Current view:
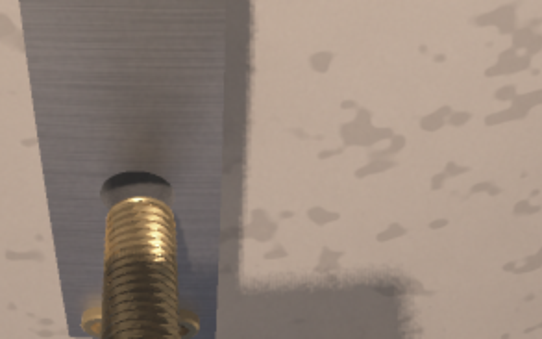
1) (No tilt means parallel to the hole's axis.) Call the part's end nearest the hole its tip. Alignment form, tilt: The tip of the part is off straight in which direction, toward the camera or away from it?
The tip is off straight by 6° away from the camera.

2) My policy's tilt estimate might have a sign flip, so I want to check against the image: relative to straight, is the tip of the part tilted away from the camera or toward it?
The tip is tilted away from the camera.

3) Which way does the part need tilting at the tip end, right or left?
Right

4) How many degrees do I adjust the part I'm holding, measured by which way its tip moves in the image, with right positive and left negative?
3°
